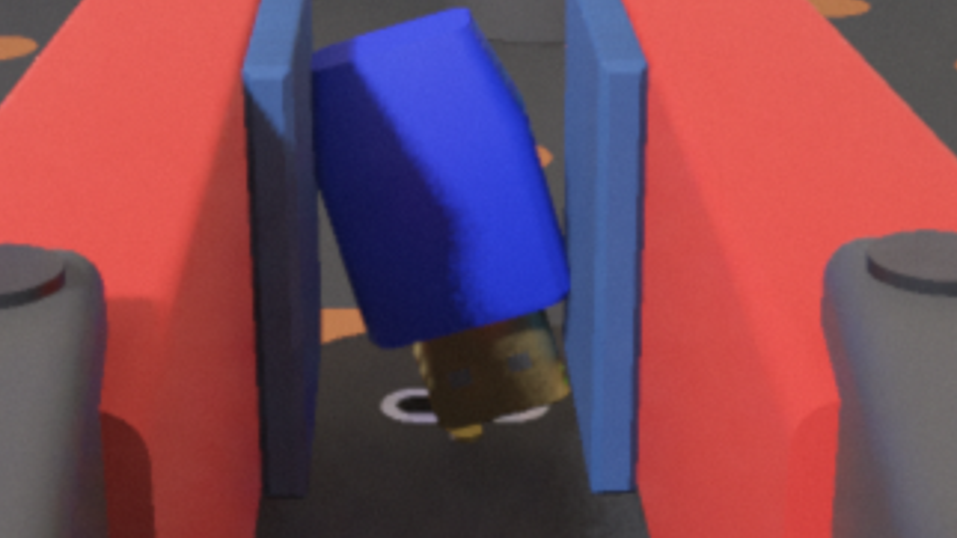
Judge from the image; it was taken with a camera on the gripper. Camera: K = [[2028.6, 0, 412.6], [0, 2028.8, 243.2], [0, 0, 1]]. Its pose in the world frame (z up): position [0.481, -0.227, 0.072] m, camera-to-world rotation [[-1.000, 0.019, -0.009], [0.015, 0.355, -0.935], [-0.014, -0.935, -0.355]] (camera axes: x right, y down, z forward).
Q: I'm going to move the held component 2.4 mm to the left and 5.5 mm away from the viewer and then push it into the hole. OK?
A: Not yet. Tilt the held component's upper end 16 deg to the right, pivoting on its tip. Then make that move, and slide it straight in.
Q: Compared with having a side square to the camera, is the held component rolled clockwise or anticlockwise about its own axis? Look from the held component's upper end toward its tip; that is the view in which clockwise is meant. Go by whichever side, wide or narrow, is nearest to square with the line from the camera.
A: clockwise
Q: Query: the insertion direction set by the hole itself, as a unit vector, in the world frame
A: [0.00, 0.00, -1.00]
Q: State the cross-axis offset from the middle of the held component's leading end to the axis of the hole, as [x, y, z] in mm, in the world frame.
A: [2.2, -5.7, 0.0]
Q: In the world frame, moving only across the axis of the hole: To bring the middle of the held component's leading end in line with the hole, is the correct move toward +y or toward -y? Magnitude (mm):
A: -y, 5.7 mm
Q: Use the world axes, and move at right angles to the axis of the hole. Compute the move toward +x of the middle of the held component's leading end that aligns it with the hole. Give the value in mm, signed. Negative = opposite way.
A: 2.2
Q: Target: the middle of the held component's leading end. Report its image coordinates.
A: (504, 410)
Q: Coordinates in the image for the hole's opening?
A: (465, 405)
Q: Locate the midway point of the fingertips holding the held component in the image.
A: (440, 157)
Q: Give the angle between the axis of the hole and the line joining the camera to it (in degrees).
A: 65 deg
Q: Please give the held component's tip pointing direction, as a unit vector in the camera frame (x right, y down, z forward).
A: [0.29, 0.90, 0.33]
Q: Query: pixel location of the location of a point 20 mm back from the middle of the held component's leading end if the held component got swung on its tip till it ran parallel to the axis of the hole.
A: (504, 93)
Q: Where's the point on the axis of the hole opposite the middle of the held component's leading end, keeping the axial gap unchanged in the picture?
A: (464, 372)
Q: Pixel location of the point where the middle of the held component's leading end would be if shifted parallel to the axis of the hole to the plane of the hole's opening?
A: (504, 444)
